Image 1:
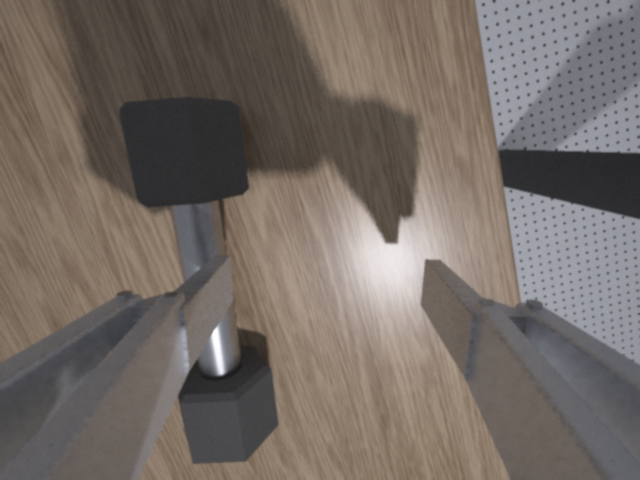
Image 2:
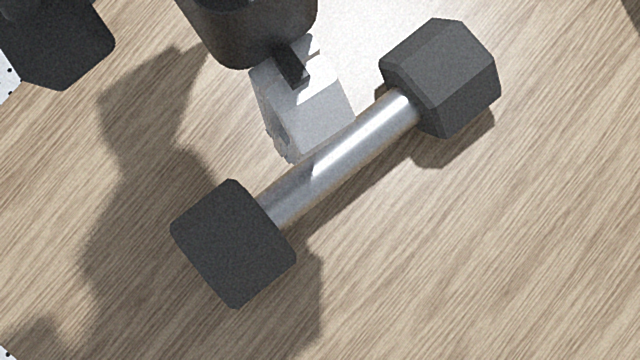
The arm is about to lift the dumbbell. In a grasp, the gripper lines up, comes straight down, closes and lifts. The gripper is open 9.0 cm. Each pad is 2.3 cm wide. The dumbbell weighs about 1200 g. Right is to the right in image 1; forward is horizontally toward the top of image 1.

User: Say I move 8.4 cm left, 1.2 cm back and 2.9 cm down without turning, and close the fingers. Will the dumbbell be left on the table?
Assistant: No.

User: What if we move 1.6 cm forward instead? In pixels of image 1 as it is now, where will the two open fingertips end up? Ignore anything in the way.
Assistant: (229, 245) and (425, 249)

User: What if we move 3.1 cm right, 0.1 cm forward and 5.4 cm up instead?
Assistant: (284, 337) and (564, 344)

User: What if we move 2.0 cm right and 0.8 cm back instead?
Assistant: (274, 293) and (463, 297)

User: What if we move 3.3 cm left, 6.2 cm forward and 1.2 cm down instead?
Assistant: (159, 142) and (353, 145)

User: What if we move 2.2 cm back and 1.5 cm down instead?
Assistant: (241, 306) and (412, 310)

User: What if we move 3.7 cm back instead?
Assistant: (236, 348) and (417, 352)

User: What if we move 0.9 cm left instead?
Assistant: (212, 278) and (402, 282)

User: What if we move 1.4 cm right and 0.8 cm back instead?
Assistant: (262, 294) and (451, 298)
